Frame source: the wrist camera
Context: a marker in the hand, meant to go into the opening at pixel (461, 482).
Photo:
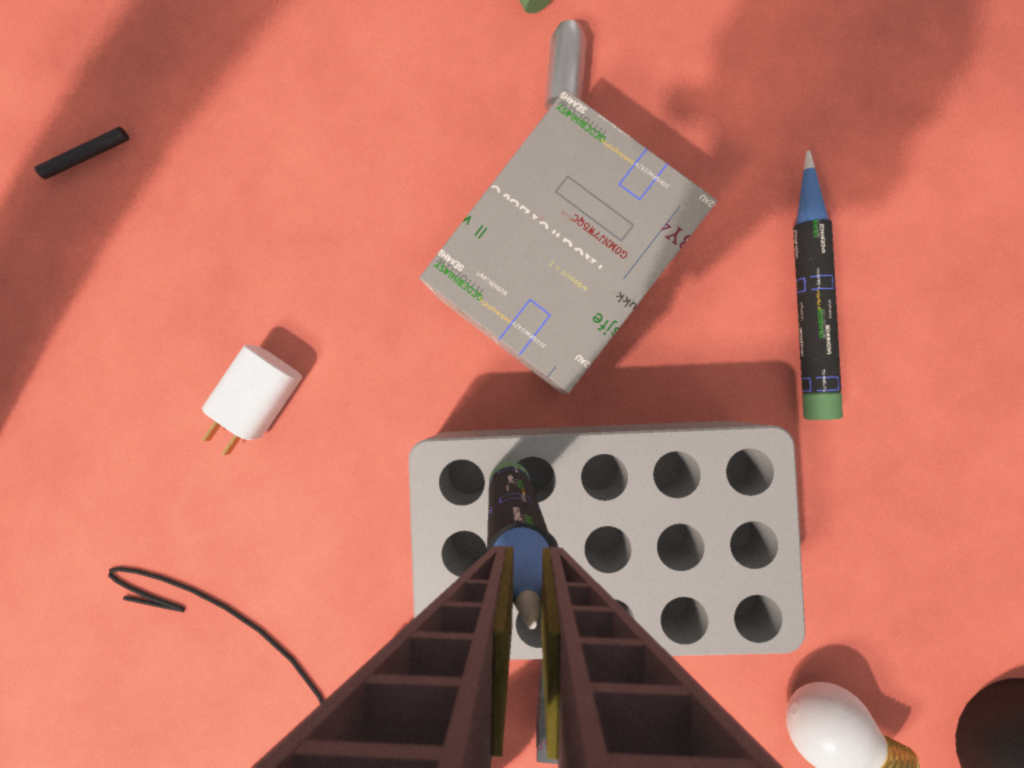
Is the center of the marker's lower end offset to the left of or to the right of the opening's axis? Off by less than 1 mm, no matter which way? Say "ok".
right
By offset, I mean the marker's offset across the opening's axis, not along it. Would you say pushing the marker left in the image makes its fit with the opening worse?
No
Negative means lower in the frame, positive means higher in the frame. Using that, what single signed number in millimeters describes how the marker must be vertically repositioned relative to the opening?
-0.7 mm
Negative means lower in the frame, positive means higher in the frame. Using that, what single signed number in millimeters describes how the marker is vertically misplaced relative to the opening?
+0.7 mm
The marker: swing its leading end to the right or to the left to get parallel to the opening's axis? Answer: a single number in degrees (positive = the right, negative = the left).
4
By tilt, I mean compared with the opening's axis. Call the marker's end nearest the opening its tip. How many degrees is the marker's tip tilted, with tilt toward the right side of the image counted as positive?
-4°
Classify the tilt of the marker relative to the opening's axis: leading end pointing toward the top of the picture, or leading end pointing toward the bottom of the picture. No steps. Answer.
up
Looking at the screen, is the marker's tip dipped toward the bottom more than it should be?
No
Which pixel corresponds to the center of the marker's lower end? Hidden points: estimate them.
(509, 481)
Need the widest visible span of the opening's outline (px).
46 px
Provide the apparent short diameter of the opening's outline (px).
46 px
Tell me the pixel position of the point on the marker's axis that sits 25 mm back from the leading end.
(511, 493)
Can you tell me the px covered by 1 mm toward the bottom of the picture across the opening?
2.3
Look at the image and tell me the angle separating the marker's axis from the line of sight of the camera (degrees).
11°
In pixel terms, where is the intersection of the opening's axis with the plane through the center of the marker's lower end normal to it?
(461, 482)
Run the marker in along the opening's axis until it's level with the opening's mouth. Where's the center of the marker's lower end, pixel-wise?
(509, 481)
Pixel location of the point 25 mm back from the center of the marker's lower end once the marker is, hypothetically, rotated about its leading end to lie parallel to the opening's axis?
(506, 491)
